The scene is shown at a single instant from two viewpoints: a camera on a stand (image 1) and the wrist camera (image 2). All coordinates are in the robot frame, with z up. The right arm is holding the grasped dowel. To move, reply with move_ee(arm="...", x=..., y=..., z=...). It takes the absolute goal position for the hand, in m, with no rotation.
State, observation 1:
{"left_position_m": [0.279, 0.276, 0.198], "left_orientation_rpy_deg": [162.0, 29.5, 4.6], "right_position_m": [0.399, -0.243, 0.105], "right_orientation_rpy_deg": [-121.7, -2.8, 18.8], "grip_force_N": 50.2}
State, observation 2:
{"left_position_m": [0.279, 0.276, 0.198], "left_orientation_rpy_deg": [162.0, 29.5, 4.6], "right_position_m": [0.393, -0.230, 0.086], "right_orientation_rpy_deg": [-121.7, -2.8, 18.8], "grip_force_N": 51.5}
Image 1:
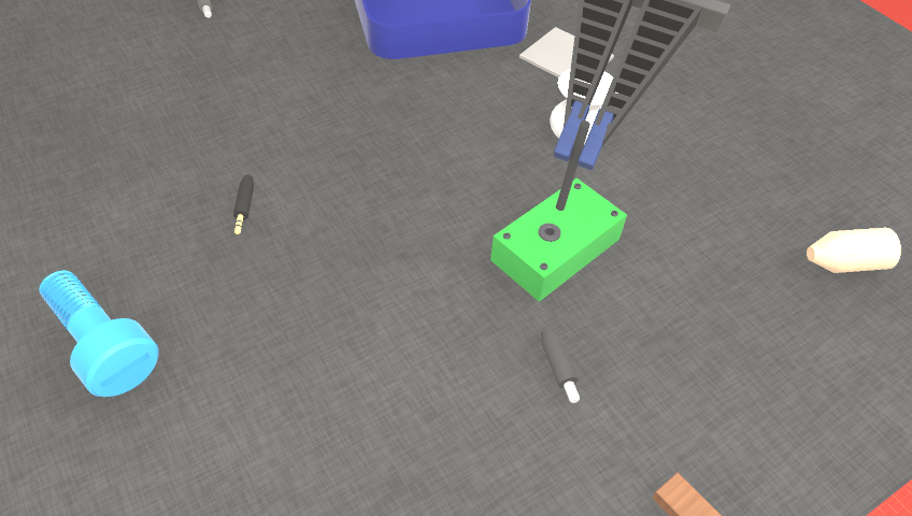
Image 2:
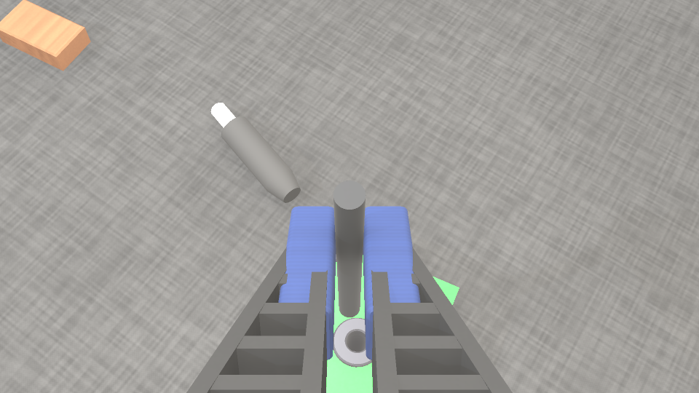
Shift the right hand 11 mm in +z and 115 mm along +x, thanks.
move_ee(arm="right", x=0.508, y=-0.230, z=0.097)
